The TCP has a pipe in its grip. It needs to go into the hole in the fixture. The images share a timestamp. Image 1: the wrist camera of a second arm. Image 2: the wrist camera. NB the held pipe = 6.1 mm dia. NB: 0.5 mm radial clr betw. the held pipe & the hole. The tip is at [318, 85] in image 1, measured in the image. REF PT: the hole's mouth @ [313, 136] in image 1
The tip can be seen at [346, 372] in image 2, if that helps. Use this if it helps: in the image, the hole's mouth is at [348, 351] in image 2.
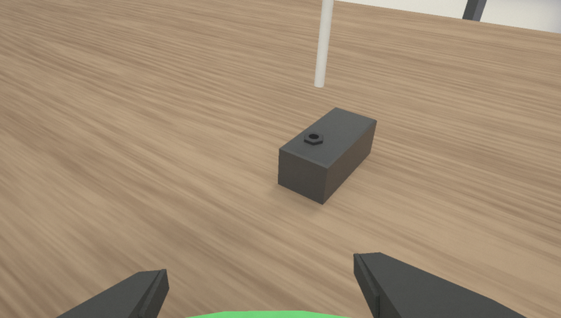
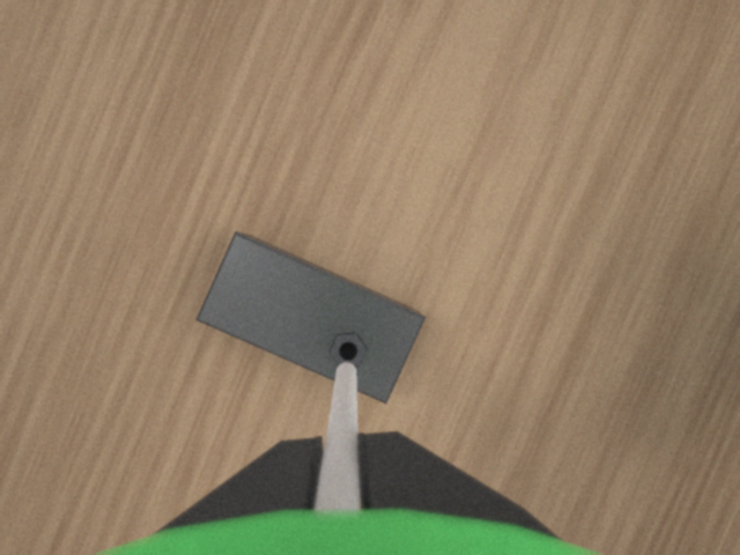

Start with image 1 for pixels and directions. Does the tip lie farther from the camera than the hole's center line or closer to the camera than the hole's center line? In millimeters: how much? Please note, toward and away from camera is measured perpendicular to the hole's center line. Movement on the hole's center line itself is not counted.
Farther, 0.4 mm
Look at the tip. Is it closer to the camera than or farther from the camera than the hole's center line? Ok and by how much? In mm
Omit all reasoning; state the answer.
Farther, 0.4 mm
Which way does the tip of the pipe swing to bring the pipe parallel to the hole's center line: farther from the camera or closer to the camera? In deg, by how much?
0°
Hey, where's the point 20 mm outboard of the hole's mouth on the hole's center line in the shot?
[316, 110]
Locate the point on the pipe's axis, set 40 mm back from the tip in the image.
[326, 17]
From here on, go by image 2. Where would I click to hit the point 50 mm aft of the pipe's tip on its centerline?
[343, 422]
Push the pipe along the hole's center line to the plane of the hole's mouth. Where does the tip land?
[347, 351]
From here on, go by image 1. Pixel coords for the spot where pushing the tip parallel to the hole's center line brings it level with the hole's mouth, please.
[313, 136]
